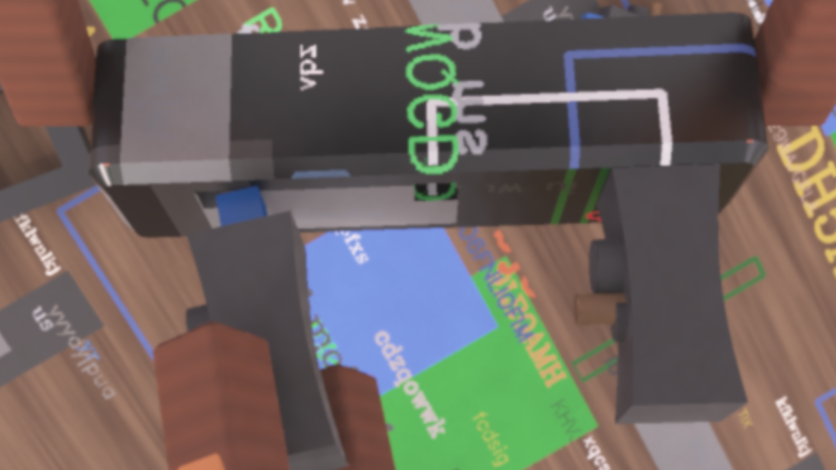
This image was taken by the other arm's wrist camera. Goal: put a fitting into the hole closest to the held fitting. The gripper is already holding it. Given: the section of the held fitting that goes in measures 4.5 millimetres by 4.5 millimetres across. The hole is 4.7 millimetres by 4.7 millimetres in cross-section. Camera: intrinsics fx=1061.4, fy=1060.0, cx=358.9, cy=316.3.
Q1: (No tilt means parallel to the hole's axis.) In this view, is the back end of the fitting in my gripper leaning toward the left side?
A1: No

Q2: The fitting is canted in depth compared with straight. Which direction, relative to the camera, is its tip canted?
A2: Away from the camera

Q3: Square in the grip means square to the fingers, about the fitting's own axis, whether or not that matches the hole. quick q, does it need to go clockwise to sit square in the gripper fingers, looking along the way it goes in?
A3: no

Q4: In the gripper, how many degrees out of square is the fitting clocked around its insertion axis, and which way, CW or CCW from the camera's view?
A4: 25° CW

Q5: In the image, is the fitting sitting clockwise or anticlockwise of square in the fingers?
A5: clockwise

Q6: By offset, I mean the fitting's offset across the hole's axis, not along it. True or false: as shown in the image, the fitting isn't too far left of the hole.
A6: True

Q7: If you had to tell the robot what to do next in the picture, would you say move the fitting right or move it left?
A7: I'd say move it left.

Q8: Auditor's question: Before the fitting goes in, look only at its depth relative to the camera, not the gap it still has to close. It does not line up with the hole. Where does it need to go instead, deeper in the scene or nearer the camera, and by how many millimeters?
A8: Deeper in the scene, 1.8 mm
